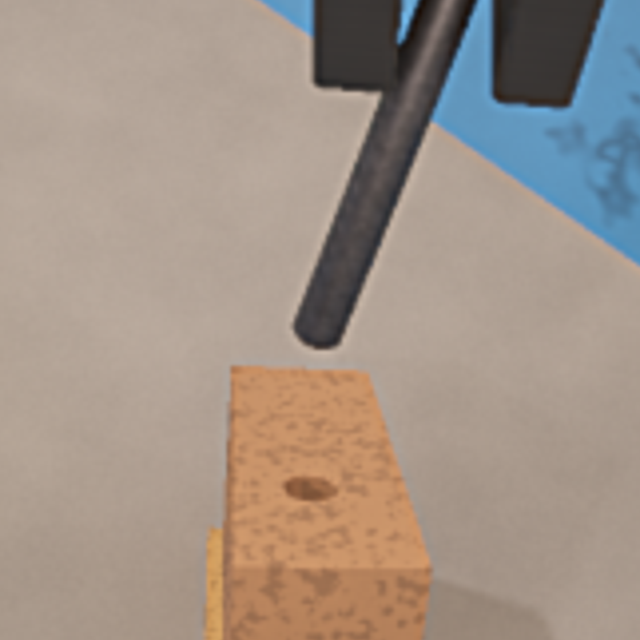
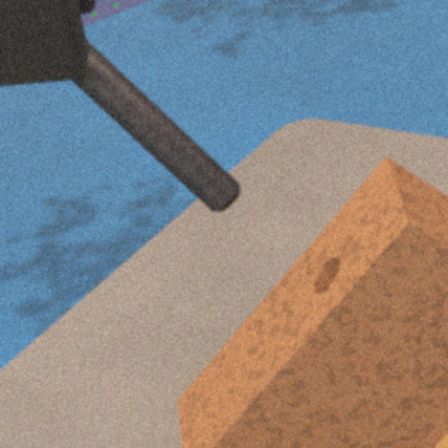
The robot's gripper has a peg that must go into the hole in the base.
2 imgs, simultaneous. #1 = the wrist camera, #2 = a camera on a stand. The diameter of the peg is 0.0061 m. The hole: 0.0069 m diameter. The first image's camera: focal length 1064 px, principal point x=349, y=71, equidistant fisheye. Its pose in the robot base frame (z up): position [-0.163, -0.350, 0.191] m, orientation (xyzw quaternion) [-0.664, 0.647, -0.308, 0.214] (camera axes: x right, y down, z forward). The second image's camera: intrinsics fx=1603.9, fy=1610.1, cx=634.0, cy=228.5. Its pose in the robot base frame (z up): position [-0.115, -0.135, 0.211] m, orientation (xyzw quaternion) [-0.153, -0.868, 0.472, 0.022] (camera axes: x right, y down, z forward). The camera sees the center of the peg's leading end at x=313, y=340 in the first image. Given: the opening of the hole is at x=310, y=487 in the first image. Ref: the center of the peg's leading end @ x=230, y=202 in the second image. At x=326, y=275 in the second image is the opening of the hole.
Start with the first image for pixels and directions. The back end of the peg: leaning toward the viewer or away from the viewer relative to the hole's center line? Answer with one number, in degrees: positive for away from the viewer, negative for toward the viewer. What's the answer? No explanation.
-6.4

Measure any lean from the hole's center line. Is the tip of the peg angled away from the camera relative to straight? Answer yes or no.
yes

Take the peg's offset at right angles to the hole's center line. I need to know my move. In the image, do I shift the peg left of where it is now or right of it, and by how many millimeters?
Right of it, 1.1 mm

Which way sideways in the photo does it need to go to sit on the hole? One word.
right

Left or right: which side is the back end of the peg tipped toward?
Right

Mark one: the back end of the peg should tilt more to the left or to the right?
left

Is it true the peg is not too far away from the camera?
Yes

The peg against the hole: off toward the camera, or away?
toward the camera

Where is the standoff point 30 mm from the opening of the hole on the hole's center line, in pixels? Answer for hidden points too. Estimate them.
x=328, y=266

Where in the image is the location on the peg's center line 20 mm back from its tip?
x=373, y=190

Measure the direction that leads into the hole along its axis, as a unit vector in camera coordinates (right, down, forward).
[-0.08, 0.99, 0.11]

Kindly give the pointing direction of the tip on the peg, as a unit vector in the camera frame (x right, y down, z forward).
[-0.34, 0.92, 0.21]

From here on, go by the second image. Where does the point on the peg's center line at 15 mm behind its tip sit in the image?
x=160, y=135

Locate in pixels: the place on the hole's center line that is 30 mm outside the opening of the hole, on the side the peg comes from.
x=173, y=187

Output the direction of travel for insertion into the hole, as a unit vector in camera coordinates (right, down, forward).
[0.69, 0.47, 0.54]

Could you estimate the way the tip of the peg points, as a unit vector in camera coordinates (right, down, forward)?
[0.65, 0.68, 0.34]

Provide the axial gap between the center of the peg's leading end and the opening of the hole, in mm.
21.7 mm

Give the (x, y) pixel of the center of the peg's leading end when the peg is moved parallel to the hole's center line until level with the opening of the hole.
x=339, y=265

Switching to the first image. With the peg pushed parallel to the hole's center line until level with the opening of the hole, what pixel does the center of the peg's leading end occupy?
x=301, y=499
